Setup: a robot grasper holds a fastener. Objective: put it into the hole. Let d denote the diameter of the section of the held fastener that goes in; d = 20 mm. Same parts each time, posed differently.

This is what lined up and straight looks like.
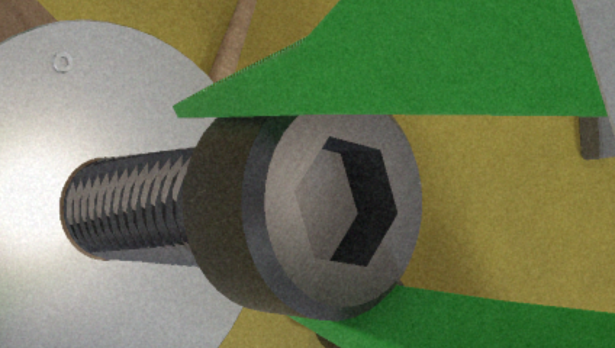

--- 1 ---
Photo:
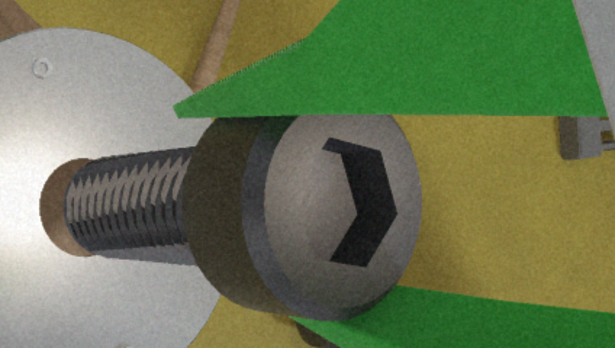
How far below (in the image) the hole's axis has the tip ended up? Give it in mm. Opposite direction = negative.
+0.1
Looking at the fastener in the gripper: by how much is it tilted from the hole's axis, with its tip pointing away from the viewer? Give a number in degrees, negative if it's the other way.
0
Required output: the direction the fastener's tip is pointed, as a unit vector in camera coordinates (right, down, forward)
[-0.52, -0.03, 0.85]

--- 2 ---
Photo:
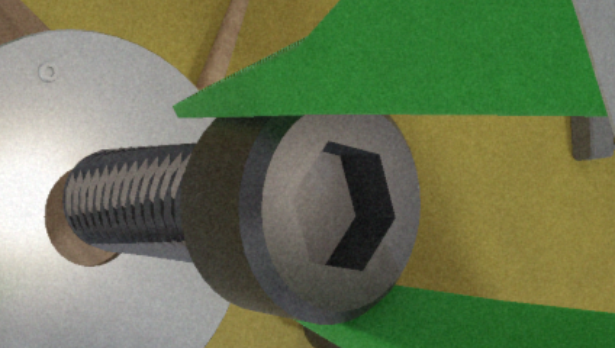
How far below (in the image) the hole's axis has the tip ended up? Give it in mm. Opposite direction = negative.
-3.2
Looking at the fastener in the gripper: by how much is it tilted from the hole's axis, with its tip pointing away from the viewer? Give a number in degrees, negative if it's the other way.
0
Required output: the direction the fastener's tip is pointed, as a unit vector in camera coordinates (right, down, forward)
[-0.52, -0.06, 0.85]
